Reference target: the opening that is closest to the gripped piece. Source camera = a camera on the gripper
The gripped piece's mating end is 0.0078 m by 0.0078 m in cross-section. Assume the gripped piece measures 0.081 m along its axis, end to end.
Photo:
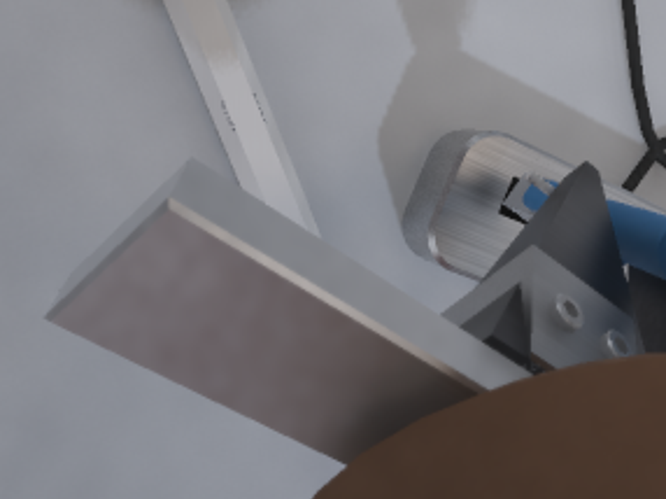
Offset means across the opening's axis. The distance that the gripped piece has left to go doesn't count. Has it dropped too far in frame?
No
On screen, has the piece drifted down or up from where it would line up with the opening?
Up
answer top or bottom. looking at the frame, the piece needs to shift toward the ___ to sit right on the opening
bottom
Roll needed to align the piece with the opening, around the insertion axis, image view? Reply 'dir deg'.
ccw 13
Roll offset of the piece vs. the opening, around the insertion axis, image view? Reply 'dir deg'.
cw 13
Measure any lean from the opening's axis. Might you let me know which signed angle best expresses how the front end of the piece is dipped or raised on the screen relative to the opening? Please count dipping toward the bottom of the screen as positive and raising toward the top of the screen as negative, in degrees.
-3°
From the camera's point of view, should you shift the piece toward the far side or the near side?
The far side
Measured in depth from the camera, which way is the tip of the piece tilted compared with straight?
Away from the camera
